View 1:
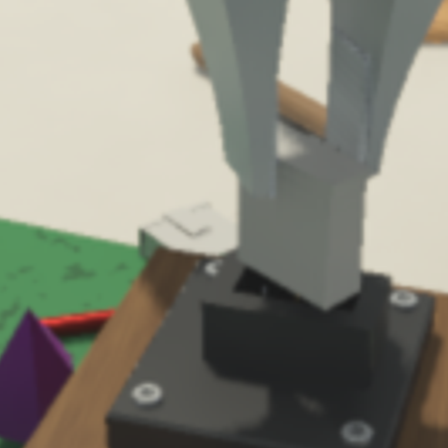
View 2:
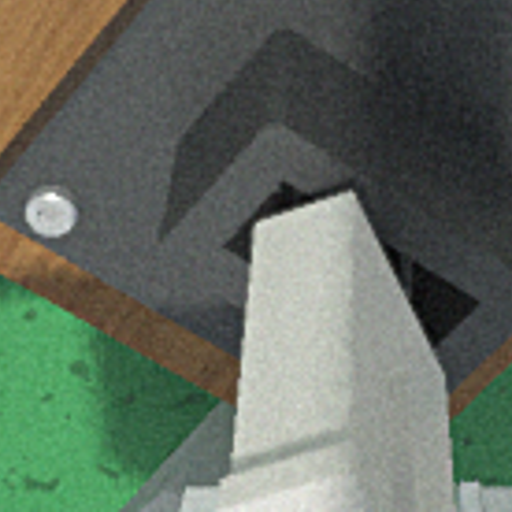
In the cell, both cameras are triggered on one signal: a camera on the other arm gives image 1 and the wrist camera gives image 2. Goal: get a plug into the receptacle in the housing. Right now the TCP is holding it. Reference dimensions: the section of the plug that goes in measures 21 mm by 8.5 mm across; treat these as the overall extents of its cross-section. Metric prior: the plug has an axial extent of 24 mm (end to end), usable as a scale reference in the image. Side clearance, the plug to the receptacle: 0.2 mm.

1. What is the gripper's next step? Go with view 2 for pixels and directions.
Roll the plug 30° anticlockwise, as seen from its tail end. Then push it straight in.

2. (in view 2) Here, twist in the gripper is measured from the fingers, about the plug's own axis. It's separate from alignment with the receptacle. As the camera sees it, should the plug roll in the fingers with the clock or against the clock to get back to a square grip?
with the clock

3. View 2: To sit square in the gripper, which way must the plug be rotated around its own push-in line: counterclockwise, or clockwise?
It must be rotated clockwise, by 22 degrees.
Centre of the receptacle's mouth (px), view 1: [298, 288]
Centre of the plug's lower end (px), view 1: [298, 276]
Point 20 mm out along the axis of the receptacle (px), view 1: [301, 186]
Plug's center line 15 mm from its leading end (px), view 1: [300, 199]
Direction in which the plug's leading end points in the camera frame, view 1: [-0.04, 0.82, 0.57]
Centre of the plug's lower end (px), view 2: [352, 298]
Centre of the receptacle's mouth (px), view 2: [352, 275]
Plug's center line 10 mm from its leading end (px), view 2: [352, 409]
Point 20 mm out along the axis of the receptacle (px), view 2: [353, 510]
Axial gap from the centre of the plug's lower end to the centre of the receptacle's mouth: 2.4 mm
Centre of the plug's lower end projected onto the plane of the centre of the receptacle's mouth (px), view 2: [352, 274]
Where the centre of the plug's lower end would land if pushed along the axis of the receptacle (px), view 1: [297, 287]
